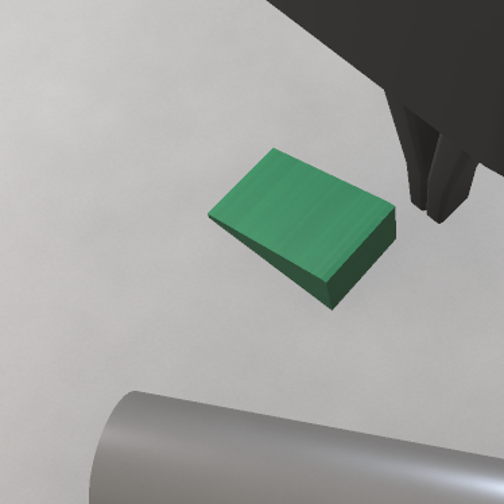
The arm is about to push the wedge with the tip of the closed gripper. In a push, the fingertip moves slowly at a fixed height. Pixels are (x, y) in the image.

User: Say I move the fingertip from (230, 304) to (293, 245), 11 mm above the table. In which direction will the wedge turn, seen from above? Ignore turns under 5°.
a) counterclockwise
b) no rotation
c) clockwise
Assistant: b
